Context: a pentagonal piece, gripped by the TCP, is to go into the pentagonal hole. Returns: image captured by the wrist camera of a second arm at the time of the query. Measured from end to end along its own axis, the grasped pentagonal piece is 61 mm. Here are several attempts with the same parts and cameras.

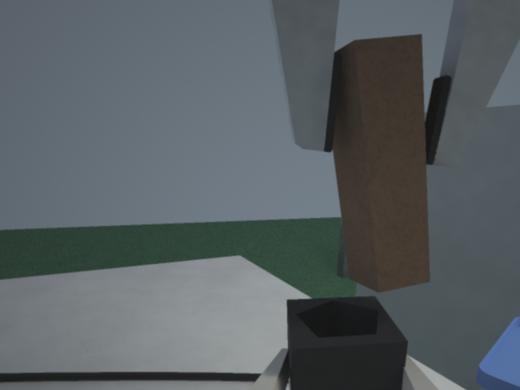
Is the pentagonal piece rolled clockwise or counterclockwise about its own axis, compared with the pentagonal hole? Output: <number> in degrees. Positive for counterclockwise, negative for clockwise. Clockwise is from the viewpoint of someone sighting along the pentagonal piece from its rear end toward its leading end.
2
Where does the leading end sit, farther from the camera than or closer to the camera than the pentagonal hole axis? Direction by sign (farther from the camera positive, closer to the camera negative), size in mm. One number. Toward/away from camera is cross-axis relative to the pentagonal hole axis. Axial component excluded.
7.8
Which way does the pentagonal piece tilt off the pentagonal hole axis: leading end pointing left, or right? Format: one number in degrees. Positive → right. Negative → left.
9
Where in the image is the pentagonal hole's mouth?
x=340, y=318
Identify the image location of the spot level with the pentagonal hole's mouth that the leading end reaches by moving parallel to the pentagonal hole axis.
x=388, y=311

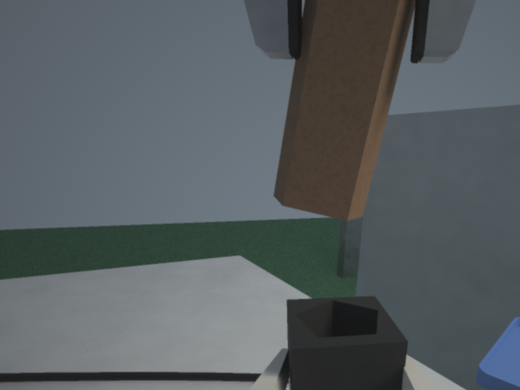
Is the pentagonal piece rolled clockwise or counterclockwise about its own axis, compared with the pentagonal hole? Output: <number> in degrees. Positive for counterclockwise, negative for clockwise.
-10
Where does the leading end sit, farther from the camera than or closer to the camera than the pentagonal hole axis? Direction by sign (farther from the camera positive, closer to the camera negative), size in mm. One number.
-2.4
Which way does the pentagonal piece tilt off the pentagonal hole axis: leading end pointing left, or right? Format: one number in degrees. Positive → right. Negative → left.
-11
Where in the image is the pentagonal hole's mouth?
x=340, y=318
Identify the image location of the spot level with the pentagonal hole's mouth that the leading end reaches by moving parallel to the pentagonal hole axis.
x=316, y=320

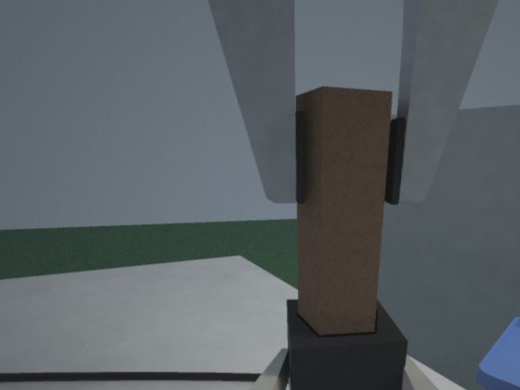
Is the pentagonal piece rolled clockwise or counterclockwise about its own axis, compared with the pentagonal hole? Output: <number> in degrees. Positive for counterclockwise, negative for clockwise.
0
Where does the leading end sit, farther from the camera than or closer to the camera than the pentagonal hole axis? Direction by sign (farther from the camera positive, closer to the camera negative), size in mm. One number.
0.0
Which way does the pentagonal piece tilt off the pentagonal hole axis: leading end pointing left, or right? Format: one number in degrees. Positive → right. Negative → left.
0
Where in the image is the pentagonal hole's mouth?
x=340, y=318
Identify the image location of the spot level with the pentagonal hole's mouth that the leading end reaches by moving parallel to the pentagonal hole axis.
x=340, y=318

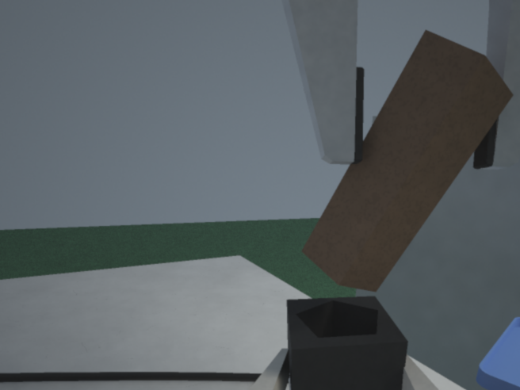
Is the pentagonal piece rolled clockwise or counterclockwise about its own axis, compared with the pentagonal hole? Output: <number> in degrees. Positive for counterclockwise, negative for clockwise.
25
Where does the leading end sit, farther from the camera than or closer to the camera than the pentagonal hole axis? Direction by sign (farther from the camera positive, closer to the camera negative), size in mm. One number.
4.1
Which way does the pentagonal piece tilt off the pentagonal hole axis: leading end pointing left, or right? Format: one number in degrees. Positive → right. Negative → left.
-28
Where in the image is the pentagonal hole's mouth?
x=340, y=318
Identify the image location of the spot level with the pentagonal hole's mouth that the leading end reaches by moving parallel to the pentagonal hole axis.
x=338, y=312

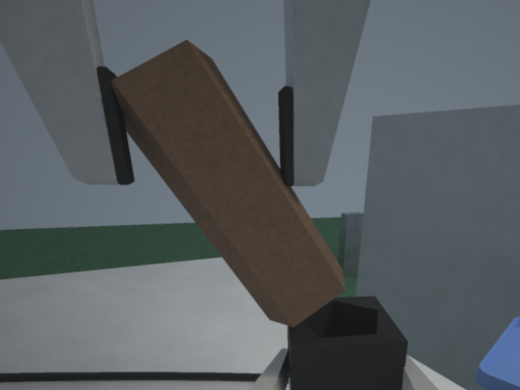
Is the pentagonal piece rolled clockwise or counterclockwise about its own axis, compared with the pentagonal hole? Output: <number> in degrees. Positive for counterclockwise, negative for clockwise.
9
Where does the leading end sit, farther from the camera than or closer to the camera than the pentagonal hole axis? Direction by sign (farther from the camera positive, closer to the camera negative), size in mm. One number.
-8.0
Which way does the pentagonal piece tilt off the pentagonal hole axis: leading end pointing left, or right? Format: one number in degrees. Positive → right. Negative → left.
32
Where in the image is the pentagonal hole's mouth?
x=340, y=318
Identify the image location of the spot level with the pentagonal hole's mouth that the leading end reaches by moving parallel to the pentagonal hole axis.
x=309, y=329

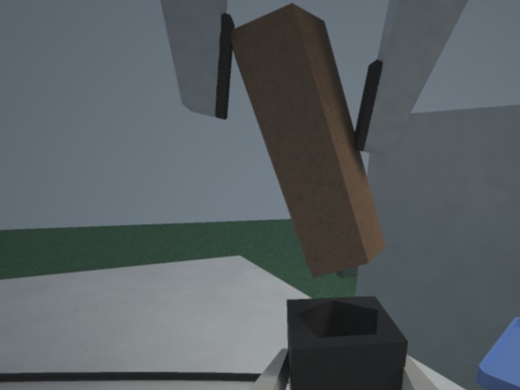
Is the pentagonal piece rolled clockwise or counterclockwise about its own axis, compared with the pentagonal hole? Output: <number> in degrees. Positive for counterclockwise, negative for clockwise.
-17
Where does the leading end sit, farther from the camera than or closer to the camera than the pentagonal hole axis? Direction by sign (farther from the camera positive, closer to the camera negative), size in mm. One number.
3.1
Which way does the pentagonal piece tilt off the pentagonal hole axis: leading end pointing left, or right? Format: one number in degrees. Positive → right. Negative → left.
19
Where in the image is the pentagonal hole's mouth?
x=340, y=318
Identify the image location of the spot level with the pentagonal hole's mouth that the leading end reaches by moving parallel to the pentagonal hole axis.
x=342, y=313

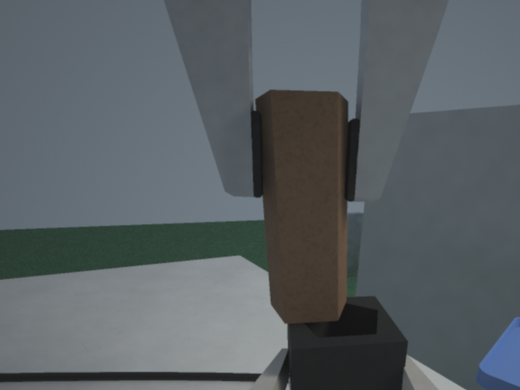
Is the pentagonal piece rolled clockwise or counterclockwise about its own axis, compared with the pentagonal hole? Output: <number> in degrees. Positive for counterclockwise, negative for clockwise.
-3
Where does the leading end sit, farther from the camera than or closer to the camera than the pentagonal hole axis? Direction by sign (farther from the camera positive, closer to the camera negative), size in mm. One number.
6.3
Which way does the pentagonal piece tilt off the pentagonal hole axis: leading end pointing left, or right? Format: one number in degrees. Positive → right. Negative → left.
2
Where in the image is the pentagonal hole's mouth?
x=340, y=318
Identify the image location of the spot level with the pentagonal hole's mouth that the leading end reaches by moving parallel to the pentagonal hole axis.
x=309, y=309

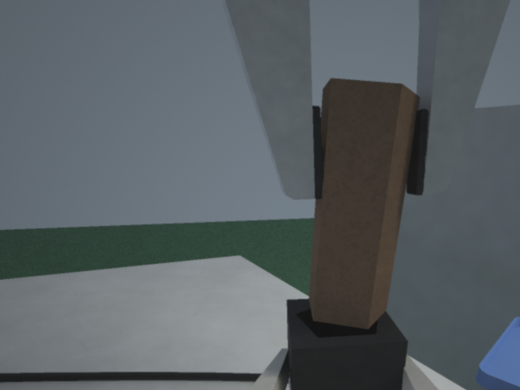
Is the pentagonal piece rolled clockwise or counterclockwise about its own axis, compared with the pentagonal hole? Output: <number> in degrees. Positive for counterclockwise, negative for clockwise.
-19
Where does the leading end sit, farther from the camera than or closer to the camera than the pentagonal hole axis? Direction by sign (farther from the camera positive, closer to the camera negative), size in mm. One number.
1.5
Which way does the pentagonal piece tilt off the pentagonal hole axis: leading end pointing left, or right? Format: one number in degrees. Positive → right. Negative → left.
-4
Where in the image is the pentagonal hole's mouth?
x=340, y=318
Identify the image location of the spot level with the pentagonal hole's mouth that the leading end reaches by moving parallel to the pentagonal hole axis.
x=345, y=316
